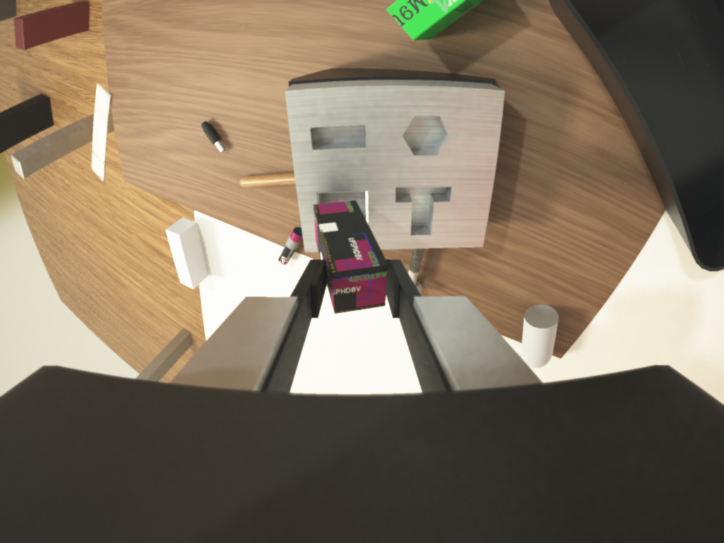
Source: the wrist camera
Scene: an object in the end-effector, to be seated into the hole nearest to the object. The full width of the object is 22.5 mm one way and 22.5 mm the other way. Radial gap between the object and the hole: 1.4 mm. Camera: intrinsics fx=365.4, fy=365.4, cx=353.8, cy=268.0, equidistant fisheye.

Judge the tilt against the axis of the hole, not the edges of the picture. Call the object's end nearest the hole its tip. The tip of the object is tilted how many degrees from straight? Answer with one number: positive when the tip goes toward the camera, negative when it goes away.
-2°
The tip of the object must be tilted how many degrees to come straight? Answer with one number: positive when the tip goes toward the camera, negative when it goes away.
+2°
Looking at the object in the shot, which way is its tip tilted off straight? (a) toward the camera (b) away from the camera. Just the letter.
b
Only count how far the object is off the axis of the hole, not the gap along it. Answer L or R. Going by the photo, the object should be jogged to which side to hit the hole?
R
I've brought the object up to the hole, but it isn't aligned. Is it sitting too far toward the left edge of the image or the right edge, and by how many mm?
The left edge, 4 mm
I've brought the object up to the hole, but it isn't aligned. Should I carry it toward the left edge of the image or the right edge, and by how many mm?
The right edge, 4 mm
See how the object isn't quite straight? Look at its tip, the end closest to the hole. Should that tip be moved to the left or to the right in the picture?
Right
